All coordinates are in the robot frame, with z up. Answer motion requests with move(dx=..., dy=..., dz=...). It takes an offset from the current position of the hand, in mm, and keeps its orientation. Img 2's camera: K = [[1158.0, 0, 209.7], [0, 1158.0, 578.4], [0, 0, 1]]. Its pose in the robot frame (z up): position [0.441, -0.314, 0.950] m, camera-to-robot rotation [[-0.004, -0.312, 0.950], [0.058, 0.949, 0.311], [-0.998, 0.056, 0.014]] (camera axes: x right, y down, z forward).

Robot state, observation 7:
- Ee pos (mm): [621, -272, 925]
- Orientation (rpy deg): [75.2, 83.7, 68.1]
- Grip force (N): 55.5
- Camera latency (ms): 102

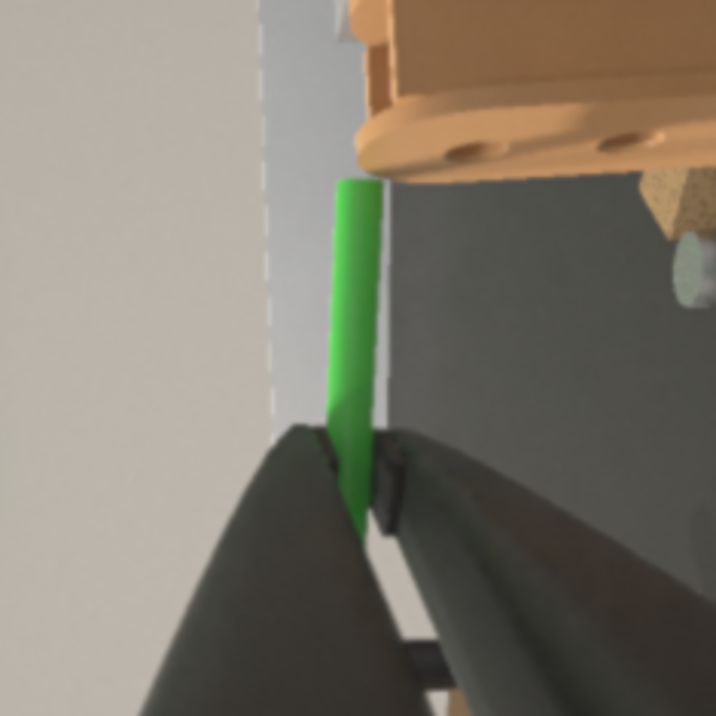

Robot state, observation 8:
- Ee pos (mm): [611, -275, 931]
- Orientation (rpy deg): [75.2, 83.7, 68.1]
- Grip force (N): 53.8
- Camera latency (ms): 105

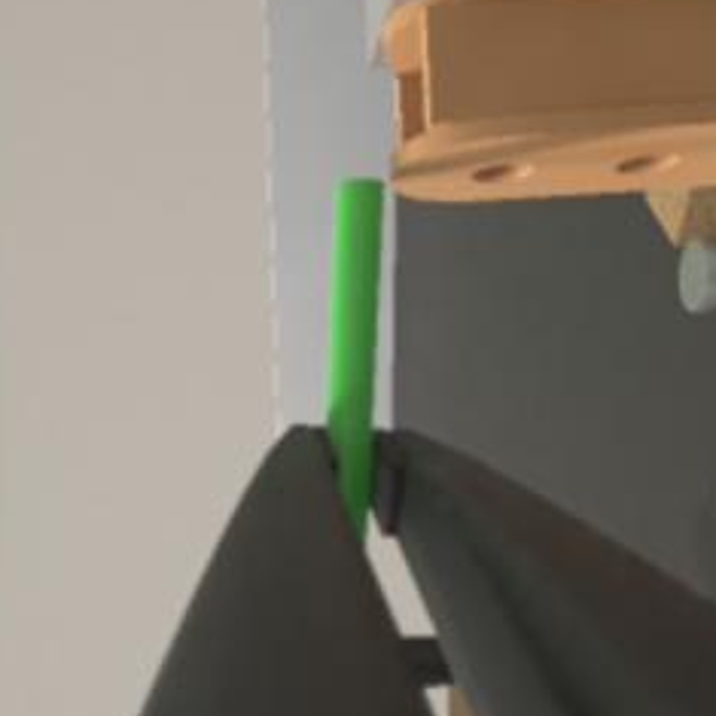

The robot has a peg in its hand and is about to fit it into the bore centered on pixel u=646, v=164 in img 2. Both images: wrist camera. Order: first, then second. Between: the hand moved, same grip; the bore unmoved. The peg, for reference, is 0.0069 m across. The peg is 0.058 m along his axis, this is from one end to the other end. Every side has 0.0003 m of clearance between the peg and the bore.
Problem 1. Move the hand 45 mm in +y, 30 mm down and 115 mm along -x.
move(dx=-115, dy=45, dz=-30)

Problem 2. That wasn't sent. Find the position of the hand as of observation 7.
[621, -272, 925]

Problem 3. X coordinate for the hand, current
611 mm
